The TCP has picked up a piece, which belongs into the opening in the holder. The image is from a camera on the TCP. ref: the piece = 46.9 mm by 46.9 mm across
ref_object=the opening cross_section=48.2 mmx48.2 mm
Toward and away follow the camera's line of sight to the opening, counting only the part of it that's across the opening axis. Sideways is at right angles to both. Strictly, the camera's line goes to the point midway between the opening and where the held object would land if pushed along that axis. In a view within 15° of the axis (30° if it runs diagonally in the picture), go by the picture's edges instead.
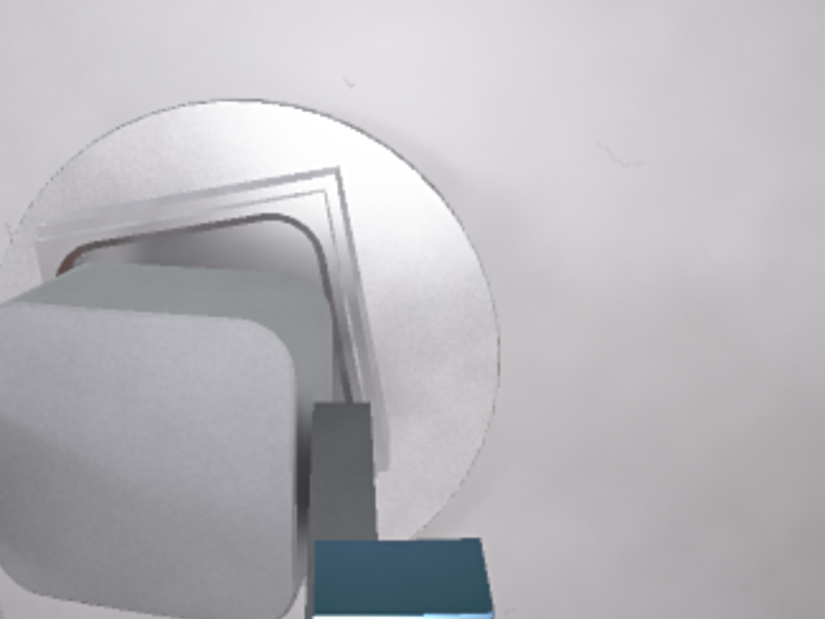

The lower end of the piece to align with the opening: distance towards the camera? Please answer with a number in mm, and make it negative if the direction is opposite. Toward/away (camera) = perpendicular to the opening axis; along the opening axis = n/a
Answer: 0.7
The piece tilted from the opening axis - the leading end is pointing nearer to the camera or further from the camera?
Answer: nearer
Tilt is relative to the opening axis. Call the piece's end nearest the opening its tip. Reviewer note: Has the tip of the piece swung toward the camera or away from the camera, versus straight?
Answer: The tip has swung 4.1° toward the camera.
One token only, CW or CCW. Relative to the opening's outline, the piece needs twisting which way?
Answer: CCW
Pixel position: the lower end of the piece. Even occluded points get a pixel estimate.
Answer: [193, 403]
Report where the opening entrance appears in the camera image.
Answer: [203, 363]
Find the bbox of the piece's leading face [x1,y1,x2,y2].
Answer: [60, 261, 329, 537]
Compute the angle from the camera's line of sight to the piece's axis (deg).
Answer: 26.0
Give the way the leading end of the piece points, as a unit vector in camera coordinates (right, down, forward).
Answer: [0.16, -0.03, 0.99]
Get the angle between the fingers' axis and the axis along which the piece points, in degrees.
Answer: 15.8
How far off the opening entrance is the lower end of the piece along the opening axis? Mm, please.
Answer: 18.0 mm
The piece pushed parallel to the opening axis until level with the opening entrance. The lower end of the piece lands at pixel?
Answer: [211, 372]
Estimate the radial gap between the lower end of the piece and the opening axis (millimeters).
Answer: 2.1
